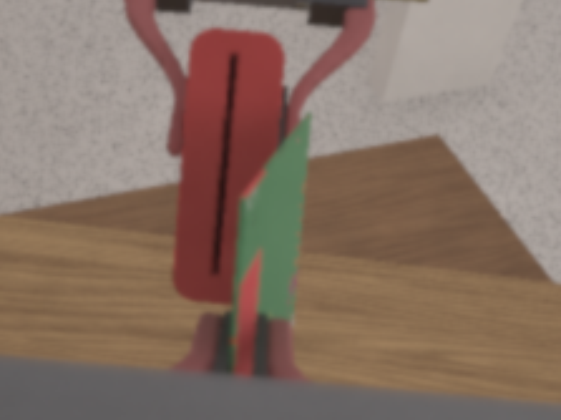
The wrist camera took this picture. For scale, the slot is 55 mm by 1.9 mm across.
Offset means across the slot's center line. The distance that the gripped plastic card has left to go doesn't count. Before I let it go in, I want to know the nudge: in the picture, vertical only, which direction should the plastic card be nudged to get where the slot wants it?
Up
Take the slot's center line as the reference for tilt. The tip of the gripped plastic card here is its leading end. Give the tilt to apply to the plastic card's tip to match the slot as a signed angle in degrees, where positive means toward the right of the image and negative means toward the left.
-8°
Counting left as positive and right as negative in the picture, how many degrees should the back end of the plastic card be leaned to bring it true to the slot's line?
-8°
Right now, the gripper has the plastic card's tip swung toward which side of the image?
Right
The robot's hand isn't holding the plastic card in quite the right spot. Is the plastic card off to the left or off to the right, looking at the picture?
It's off to the right.
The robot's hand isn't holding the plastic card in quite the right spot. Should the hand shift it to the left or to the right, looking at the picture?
It should shift it to the left.
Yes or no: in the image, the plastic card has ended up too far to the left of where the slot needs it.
No
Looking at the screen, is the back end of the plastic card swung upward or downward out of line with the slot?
downward
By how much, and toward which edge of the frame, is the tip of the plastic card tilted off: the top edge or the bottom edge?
3° toward the top edge
